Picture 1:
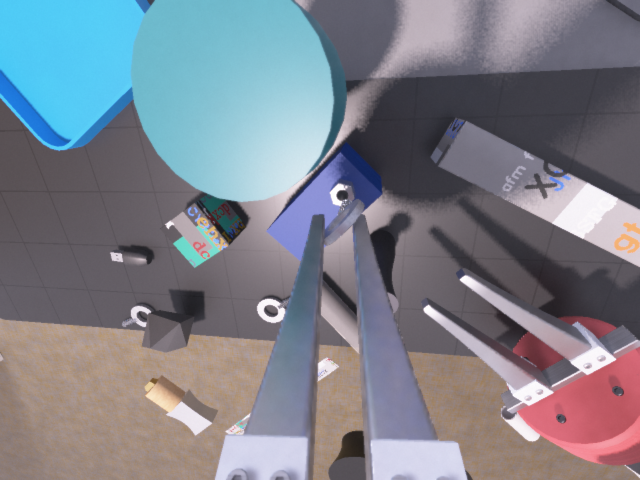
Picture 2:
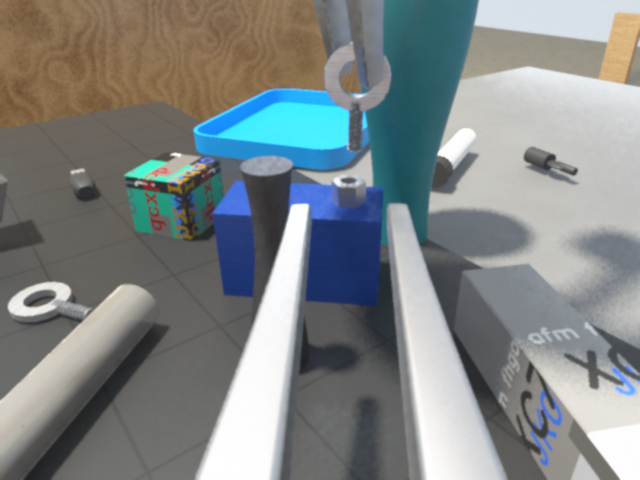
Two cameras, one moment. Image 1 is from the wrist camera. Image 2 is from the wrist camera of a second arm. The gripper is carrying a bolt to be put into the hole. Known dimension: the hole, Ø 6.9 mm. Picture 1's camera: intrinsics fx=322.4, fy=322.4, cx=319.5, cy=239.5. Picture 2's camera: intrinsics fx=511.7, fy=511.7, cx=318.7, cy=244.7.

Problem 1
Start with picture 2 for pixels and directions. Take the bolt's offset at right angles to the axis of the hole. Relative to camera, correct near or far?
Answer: Far
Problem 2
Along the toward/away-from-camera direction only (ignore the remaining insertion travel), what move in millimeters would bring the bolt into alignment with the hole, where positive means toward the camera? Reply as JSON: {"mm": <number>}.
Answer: {"mm": -3.1}
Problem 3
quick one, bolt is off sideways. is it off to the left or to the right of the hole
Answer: to the right
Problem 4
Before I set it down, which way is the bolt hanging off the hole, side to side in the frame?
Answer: Right
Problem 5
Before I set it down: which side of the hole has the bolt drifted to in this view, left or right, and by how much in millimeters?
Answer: Right, 2.3 millimeters
